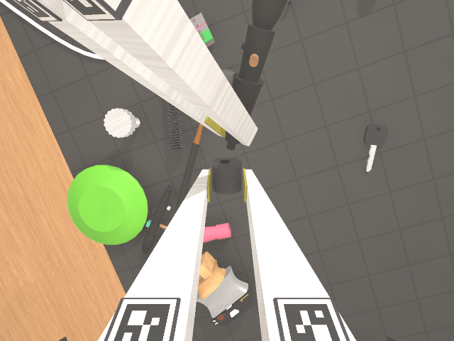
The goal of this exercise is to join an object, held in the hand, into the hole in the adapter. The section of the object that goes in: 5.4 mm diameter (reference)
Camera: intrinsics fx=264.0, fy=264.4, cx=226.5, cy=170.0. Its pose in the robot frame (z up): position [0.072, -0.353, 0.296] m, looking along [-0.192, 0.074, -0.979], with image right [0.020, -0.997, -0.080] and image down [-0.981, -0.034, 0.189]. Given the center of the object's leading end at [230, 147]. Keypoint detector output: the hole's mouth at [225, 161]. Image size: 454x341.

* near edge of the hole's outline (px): [225, 163]
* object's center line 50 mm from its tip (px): [254, 55]
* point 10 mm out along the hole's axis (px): [225, 145]
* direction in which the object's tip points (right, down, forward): [-0.22, 0.80, 0.55]
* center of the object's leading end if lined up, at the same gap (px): [225, 147]
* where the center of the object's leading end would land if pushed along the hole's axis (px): [230, 162]
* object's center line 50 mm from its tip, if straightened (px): [231, 50]
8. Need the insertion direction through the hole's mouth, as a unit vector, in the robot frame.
[-0.97, 0.00, -0.24]
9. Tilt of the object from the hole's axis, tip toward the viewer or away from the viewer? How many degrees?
away, 10°
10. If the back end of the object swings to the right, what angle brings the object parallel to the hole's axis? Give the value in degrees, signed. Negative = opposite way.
-13
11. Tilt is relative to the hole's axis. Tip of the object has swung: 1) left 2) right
1
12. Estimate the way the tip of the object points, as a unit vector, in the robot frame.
[-0.90, 0.23, -0.37]
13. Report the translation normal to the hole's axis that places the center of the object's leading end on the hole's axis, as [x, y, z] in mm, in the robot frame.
[0.1, 3.2, -0.4]
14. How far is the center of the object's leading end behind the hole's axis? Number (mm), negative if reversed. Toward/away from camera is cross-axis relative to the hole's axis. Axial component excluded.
-0.7
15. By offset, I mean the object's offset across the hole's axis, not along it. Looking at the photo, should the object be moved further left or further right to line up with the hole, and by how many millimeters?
Further left, 3.1 mm
